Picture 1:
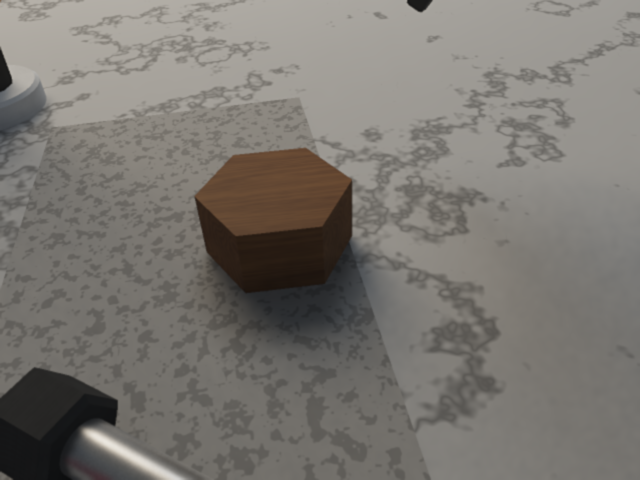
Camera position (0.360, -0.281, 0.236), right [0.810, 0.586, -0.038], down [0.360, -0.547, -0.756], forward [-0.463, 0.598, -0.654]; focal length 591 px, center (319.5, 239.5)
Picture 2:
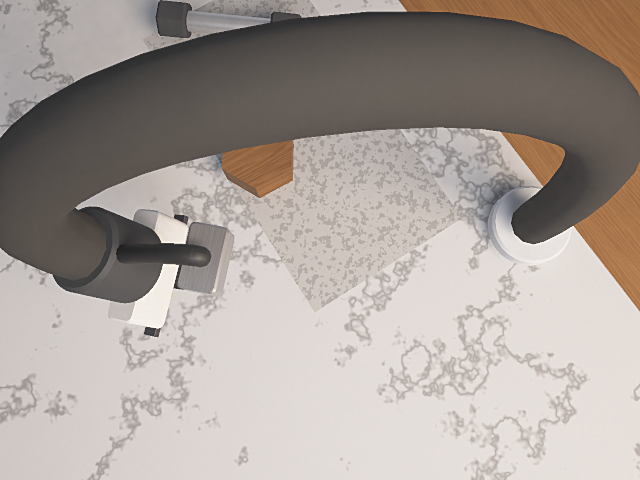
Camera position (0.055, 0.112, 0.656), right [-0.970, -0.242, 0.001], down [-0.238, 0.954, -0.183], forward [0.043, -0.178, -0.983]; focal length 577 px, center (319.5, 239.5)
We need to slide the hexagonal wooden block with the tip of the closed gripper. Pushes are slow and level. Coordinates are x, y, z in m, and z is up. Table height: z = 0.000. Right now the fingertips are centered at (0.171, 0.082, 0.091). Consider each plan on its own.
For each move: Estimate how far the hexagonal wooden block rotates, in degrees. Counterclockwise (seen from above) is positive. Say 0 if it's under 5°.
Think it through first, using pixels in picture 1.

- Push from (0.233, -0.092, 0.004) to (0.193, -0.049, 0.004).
Center of mass: (277, 216)
Path: (350, 287) to (334, 220)
Looking along the push, its line passes 0.035 m right of the center of mass.
Pushing on the right turns it counterclockwise.
Answer: 22

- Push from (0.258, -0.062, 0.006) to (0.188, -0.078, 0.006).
Center of mass: (277, 216)
Path: (417, 269) to (299, 240)
The line of the push goes through the center of mass.
That leaves almost no lever to turn it.
Answer: 0
